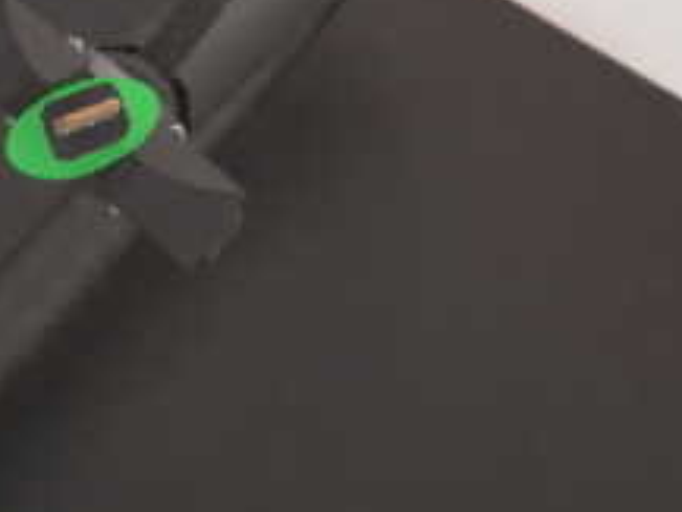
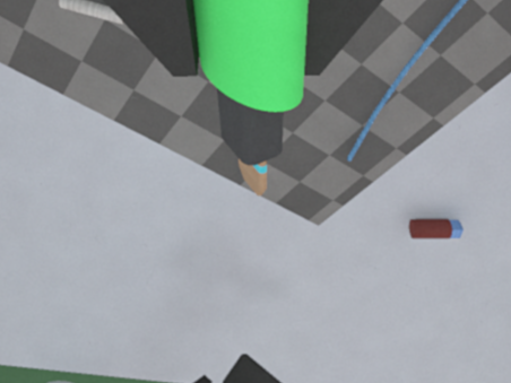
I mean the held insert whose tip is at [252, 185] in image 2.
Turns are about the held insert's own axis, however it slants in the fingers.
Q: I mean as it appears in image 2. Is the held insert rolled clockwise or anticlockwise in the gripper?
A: Anticlockwise
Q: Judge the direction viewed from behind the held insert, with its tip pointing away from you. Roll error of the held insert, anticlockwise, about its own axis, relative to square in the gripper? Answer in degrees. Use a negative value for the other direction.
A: +29
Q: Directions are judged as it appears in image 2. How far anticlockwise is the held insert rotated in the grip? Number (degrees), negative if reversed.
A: +29
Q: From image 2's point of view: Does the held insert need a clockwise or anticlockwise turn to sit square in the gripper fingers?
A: Clockwise
